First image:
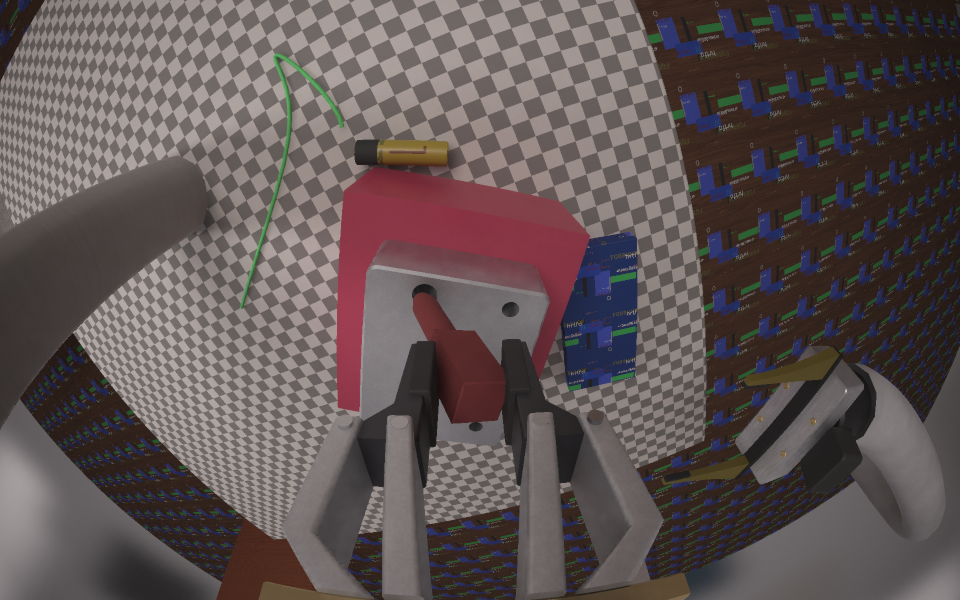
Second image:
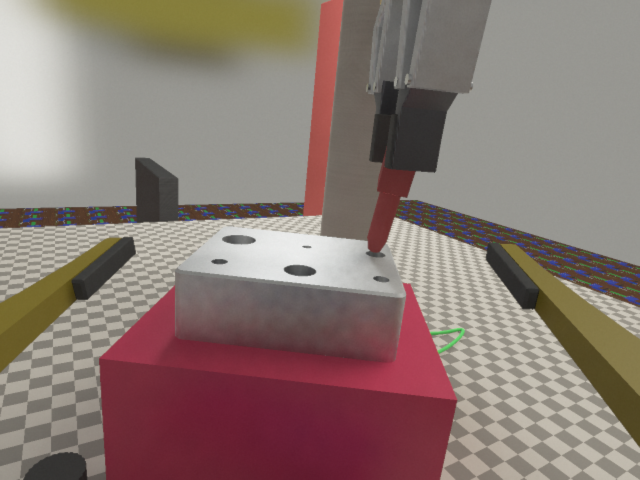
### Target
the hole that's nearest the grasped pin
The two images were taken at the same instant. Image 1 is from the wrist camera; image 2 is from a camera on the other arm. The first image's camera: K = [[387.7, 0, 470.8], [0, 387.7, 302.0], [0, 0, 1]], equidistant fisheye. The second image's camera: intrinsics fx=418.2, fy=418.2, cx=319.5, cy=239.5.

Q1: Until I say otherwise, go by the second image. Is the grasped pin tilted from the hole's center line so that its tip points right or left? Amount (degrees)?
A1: left, 7°

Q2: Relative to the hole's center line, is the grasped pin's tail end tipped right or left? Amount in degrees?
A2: right, 7°

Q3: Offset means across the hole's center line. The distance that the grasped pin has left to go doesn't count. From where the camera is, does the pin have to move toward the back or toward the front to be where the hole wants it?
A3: front

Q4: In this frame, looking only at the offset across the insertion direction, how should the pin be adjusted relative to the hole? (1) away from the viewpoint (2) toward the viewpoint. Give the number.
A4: 2

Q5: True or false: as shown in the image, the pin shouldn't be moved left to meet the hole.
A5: True

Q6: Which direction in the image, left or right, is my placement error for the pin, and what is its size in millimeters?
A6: Left, 1.3 mm

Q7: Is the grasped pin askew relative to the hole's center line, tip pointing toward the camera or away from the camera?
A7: away

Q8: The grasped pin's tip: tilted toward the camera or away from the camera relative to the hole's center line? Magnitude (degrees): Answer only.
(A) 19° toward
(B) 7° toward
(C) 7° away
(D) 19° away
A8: D
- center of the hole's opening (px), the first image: [424, 295]
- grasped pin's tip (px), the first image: [421, 300]
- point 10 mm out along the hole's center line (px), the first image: [422, 305]
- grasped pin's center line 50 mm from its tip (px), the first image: [454, 357]
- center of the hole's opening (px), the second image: [375, 254]
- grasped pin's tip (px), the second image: [374, 248]
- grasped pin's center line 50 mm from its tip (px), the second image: [395, 178]
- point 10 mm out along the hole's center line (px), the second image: [377, 238]
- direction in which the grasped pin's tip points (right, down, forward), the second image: [-0.16, 0.80, 0.58]
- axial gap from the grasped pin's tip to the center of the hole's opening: 3.3 mm
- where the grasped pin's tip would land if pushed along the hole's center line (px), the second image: [373, 253]
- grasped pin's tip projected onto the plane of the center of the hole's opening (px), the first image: [422, 297]

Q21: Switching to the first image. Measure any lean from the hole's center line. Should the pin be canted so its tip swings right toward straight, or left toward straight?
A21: Right

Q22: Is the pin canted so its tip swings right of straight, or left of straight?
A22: Left
